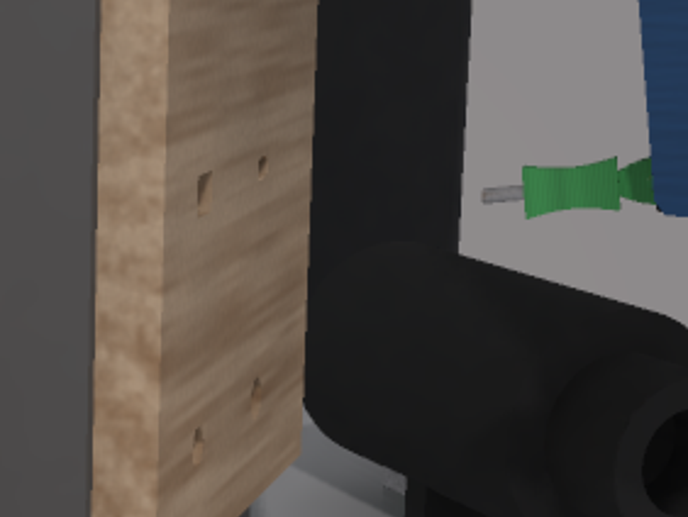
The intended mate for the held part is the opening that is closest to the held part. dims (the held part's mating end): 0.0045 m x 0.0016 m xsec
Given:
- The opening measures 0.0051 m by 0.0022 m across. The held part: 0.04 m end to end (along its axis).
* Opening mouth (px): (263, 167)
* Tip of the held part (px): (482, 196)
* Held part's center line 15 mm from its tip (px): (616, 183)
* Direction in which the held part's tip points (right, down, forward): [-0.97, 0.07, 0.22]
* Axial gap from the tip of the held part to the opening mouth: 25.2 mm
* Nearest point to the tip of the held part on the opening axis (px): (480, 178)
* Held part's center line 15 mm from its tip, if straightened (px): (615, 203)
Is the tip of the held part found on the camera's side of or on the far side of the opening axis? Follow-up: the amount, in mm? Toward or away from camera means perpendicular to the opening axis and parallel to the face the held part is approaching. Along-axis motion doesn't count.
Far side, 2.9 mm
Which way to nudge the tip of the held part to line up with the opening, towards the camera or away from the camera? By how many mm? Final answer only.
Towards, 2.9 mm
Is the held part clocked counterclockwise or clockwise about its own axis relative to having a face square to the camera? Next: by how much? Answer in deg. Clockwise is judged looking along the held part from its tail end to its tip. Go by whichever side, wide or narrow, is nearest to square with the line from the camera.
Hard to tell from this view: somewhere between 1 deg clockwise and 29 deg counterclockwise. I'd look again from closer, or from another side.
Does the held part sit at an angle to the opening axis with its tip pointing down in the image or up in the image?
Down
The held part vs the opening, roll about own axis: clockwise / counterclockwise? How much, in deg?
Can't tell exactly from this view: probably between 20 deg clockwise and 9 deg counterclockwise. I'd look again from closer, or from another side.
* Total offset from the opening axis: 3.5 mm
